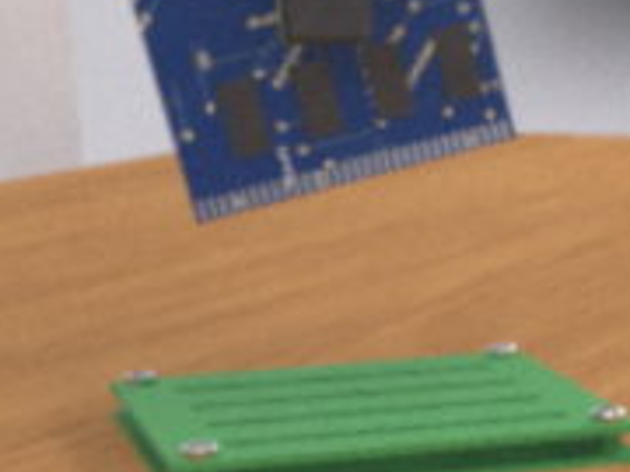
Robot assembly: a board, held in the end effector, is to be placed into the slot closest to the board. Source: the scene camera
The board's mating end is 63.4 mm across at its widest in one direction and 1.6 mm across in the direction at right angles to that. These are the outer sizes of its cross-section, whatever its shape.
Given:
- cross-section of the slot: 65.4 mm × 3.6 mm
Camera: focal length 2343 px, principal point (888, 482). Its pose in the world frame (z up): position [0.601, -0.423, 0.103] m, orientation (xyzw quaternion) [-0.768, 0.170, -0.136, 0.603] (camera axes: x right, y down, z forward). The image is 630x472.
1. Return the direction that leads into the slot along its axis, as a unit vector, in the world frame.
[0.00, 0.00, -1.00]
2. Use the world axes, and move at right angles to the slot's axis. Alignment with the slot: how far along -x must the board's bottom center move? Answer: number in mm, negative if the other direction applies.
-0.6
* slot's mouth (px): (378, 410)
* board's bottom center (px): (360, 179)
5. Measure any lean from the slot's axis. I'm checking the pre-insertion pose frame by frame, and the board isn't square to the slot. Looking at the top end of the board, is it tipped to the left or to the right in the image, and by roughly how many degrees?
To the left, about 12°
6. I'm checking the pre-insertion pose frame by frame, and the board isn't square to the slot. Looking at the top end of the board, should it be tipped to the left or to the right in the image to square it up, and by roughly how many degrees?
To the right, about 12°
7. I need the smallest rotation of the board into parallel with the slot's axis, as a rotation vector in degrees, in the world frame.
[-1, 13, 0]
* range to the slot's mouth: 47.0 cm
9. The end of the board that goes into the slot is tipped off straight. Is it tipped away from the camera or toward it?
away
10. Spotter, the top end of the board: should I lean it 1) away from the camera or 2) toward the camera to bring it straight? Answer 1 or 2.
1
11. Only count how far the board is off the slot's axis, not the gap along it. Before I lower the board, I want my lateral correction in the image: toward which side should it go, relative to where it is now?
The right.
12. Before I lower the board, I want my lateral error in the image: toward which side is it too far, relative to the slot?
The left.
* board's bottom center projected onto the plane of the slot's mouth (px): (371, 408)
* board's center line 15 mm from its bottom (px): (339, 103)
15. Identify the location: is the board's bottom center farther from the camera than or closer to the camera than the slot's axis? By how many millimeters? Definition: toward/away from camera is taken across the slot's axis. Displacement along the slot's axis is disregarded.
Unclear from this view: probably between 6.0 mm closer and 9.0 mm farther. I'd look again from closer, or from another side.
